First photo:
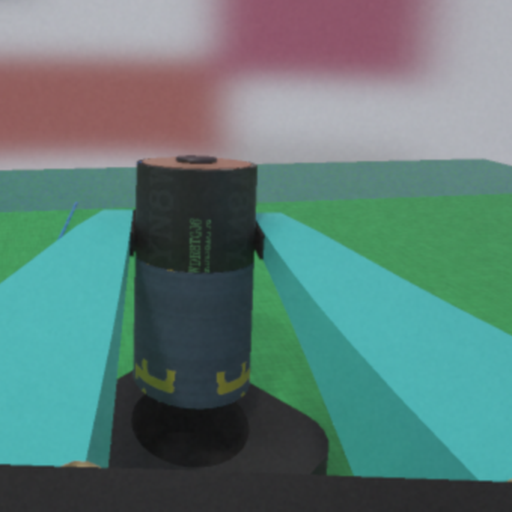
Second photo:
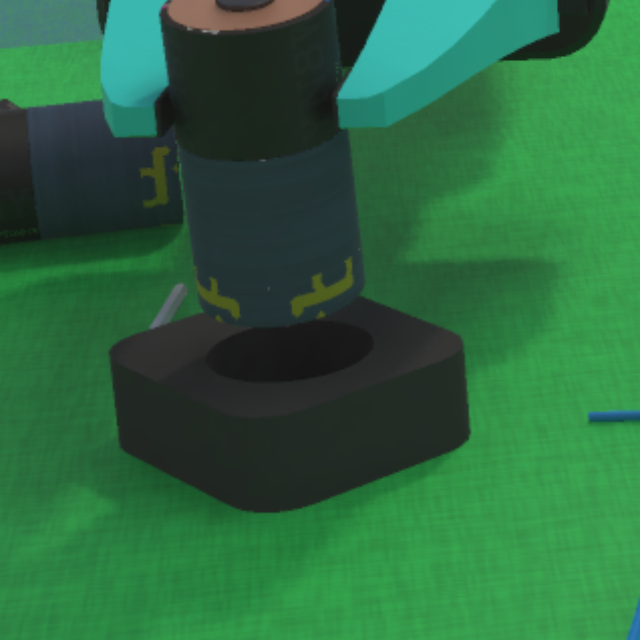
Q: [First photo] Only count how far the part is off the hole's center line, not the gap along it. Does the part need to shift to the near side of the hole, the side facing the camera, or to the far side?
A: near

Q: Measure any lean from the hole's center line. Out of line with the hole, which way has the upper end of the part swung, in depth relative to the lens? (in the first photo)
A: Away from the lens
